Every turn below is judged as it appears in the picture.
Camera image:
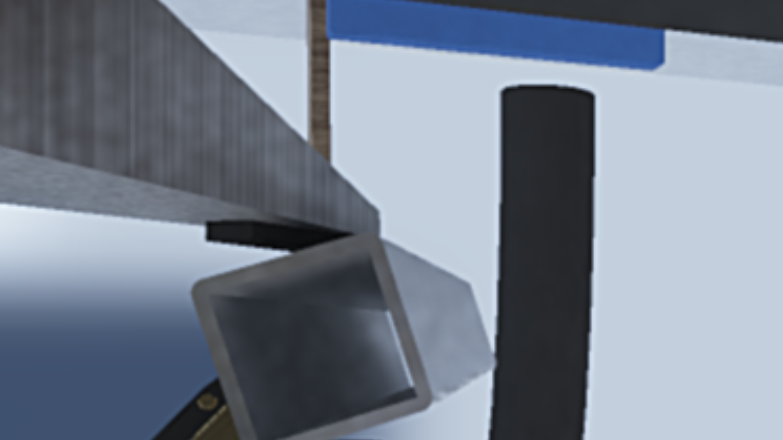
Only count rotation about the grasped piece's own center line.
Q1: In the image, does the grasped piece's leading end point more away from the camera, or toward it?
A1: Away
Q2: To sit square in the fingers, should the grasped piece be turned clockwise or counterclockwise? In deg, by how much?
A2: 18 degrees clockwise
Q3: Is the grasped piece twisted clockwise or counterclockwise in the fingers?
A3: Counterclockwise
